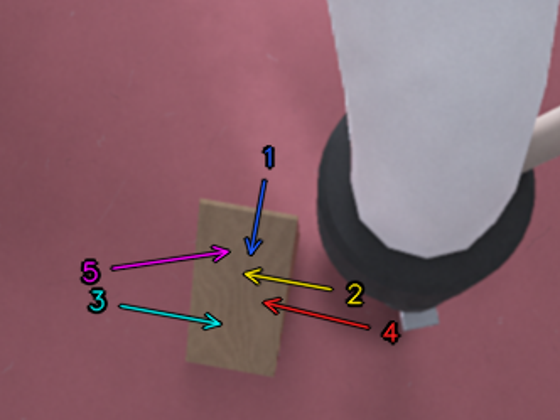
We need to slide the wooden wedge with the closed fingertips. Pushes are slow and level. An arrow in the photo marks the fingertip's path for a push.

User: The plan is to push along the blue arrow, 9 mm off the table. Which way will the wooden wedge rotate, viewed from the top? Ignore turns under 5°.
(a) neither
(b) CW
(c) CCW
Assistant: a
